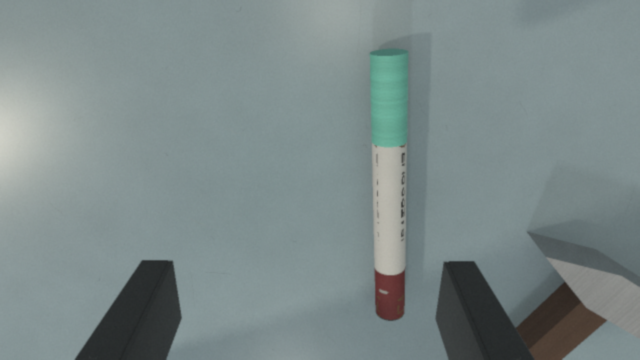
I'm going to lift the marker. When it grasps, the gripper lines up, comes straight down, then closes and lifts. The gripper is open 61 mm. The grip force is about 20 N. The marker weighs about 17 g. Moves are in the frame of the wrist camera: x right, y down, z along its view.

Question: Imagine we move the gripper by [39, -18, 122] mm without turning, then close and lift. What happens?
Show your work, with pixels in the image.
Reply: Open fingertips: [331, 195] and [454, 195]
Their height above the table: 4 mm
Way in: clear.
The fingers overlap it by 12 mm from their tips.
Width at the pads: 16 mm
Once gripped, the pads press on it head-on.
Weight: about 17 g
Center of mass: [389, 197], 1 mm horizontally from the middle of where it's gripped
The pads can hold that.
Answer: It's held firmly, and lifts cleanly.

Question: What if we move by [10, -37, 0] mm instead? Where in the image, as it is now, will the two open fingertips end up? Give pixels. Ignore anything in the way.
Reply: [220, 131] and [481, 132]

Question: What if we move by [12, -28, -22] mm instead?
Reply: [205, 166] and [532, 168]

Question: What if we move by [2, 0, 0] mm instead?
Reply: [186, 289] and [447, 290]

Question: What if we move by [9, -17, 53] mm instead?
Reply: [248, 204] and [424, 205]

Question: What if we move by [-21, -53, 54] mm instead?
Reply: [164, 102] and [339, 103]

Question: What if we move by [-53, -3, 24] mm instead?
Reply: [19, 260] and [233, 261]

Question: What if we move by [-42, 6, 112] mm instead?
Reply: [161, 247] and [290, 247]
